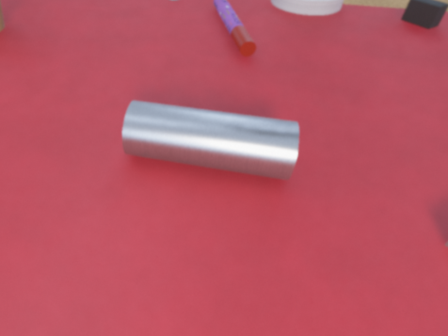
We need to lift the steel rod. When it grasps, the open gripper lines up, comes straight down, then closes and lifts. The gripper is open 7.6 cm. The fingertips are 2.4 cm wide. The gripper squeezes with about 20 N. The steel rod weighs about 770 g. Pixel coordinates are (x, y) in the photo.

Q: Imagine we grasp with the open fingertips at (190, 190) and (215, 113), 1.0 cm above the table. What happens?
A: It's held firmly, and lifts cleanly.
